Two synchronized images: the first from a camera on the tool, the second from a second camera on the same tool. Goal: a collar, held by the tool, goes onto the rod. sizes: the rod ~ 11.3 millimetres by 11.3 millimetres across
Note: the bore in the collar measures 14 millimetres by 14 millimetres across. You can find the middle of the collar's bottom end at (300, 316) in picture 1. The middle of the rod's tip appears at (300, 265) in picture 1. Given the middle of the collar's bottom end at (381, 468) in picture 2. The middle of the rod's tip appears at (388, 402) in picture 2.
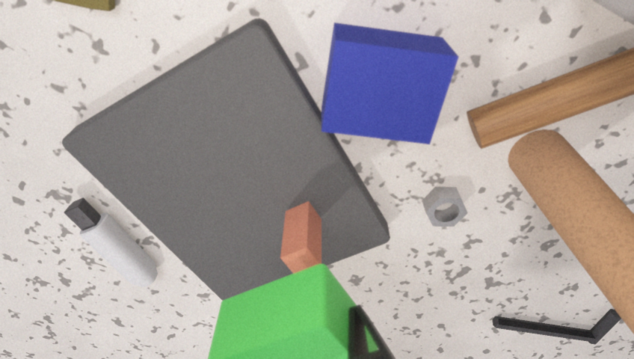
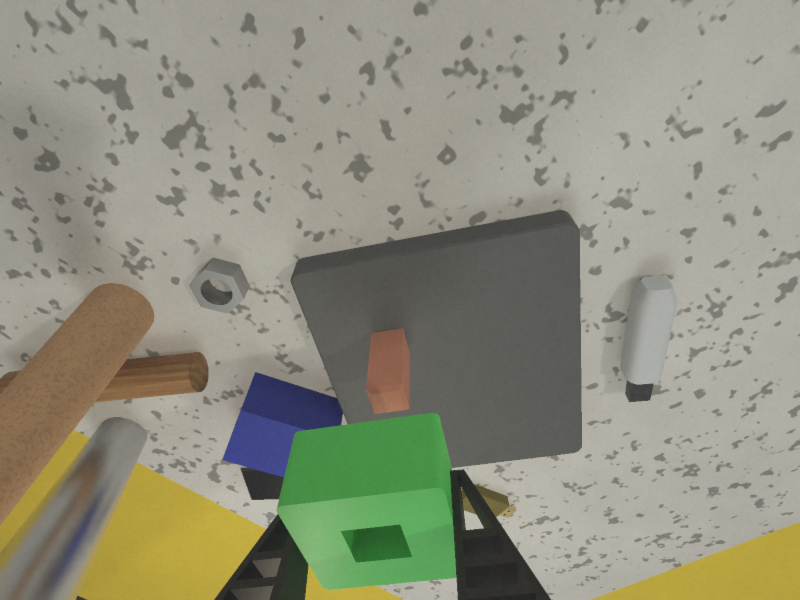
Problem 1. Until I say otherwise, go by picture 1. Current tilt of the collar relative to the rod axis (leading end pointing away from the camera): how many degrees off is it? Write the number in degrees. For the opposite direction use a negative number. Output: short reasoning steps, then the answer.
If it were straight, the collar would be seen about 53° from end-on
It's seen about 54° from end-on
Its back end leans 54 - 53 = 1° away from the camera, so its leading end points towards the camera
Answer: -1

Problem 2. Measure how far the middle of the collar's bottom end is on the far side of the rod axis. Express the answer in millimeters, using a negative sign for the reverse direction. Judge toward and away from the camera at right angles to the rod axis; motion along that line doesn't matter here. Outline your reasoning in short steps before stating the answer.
Picture 1: leading end at (300, 316), rod at (300, 265)
Picture 2: leading end at (381, 468), rod at (388, 402)
Let g be the gap along the axis, d the offset away from picture 1's camera, and s the offset to the right in picture 1
s ≈ 0.7 mm
In picture 1 it looks 16.3 mm out along the axis: 0.73 g + 0.68 d = 16.3
In picture 2 it looks 17.4 mm out along the axis: 0.72 g - 0.66 d - 0.21 s = 17.4
Solving: g = 23.4 mm, d = -1.1 mm
Answer: -1.1
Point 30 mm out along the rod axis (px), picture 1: (296, 336)
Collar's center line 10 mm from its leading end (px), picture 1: (298, 344)
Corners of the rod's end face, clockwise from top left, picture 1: (285, 261), (305, 254), (316, 268), (296, 275)
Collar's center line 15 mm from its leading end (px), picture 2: (378, 519)
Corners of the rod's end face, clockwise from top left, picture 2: (371, 394), (398, 390), (404, 409), (377, 413)
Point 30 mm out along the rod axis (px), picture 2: (384, 487)
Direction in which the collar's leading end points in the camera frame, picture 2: [0.01, -0.56, 0.83]
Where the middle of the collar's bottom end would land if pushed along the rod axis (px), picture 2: (384, 404)
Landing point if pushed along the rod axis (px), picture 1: (303, 263)
